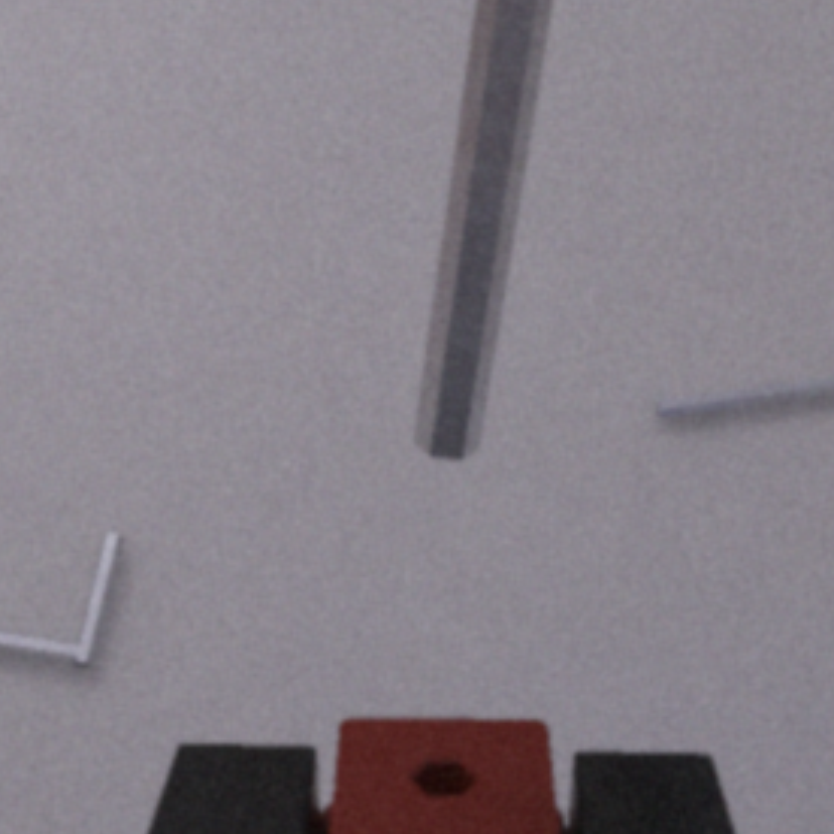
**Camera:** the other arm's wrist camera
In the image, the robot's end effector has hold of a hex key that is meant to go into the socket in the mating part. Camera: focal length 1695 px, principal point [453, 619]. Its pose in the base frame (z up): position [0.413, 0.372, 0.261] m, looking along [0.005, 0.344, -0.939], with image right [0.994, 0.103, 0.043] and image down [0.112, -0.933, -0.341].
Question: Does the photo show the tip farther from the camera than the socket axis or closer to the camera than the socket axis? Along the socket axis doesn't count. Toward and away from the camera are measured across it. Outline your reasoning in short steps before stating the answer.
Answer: Tip at [445, 449], socket at [444, 776]
Gap along the axis ≈ 21.4 mm
Pushed straight in, it lands at [440, 744]
Its miss has a component of 31.7 px farther from the camera
Scale that way ≈ 8.84 px/mm
Offset = 31.7 / 8.84 = 3.6 mm
=> Farther
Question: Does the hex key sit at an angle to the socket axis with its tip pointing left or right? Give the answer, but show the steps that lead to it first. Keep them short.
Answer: Tip at [445, 449]
20 mm back along its center line: [497, 113]
If it were straight, that would be at [451, 110]
The difference has a component of 46.3 px right
At about 18.53 px/mm, that's 46.3 / 18.53 = 2.5 mm
Its rear end leans asin(2.5 / 20) = 7° that way, so its tip points left
=> Left
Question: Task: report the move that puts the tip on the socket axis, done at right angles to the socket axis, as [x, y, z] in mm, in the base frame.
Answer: [0.5, -2.7, 2.3]
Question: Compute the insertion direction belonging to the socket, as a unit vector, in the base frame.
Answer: [0.08, -0.63, -0.77]
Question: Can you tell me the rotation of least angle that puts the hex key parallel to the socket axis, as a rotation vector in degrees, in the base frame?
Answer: [0, -6, 5]
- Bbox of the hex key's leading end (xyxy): [414, 435, 476, 462]
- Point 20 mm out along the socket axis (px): [449, 497]
